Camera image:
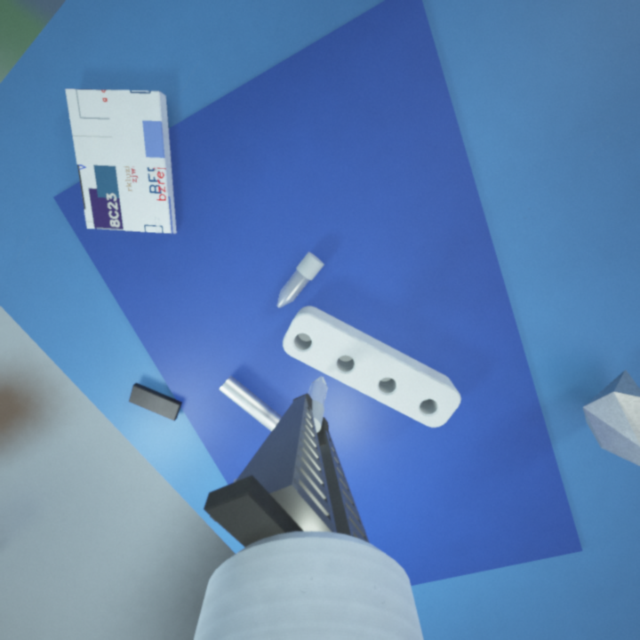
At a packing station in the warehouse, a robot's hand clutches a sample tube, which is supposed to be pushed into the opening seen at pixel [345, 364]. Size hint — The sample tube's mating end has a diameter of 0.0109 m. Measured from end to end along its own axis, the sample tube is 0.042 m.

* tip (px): (321, 378)
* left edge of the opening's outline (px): (336, 363)
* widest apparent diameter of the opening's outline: 18 px
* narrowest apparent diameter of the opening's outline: 17 px
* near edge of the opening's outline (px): (346, 355)
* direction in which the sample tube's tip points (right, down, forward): [0.17, -0.44, 0.88]
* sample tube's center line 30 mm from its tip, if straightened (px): (317, 402)
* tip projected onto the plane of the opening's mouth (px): (322, 375)
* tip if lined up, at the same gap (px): (345, 367)

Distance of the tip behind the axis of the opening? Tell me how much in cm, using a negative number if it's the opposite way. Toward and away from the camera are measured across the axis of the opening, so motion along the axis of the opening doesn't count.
1.00

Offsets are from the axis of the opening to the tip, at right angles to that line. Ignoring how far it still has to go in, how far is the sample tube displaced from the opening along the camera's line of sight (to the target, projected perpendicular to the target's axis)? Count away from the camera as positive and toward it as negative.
+10.0 mm

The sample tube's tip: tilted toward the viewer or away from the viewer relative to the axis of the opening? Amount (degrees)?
toward, 11°

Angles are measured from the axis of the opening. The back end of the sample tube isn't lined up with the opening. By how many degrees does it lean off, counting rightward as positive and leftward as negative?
-4°

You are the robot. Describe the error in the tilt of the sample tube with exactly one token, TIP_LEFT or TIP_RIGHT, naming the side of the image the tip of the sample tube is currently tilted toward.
TIP_RIGHT

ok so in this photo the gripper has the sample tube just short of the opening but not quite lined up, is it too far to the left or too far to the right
too far to the left
